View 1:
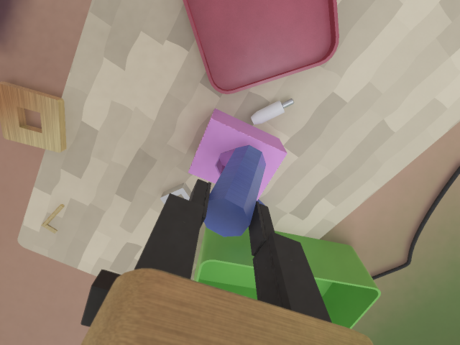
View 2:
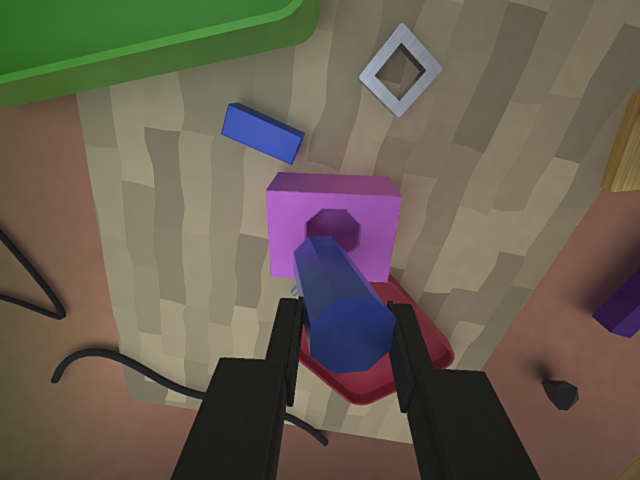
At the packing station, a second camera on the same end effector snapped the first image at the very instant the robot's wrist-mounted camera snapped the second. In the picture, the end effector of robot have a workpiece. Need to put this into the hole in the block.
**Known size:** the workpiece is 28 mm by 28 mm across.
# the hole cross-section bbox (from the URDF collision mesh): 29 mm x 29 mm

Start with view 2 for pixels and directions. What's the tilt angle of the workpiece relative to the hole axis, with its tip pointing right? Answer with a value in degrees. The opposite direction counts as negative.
-11
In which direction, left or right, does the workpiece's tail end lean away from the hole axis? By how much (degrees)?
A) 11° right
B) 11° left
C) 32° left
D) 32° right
A
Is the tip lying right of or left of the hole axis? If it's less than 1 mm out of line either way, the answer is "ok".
Left
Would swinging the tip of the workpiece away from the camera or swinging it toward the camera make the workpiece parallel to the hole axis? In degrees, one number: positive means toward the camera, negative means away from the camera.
10
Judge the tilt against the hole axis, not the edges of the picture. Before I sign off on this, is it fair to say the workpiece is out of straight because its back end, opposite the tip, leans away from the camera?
No
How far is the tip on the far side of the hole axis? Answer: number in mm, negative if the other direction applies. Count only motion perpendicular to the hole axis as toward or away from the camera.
12.5
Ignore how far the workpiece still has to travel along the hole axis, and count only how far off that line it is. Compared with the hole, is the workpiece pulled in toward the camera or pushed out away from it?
Pushed out
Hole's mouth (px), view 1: (233, 166)
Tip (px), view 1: (247, 161)
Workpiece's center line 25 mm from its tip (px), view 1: (241, 177)
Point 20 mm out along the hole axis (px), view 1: (234, 177)
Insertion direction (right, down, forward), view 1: [0.01, -0.47, 0.88]
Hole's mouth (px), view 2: (332, 234)
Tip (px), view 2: (319, 260)
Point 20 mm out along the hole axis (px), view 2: (332, 252)
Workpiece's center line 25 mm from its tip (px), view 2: (327, 280)
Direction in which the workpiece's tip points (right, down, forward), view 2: [-0.16, -0.29, 0.94]
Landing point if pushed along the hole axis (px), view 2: (319, 253)
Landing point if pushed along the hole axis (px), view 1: (247, 157)
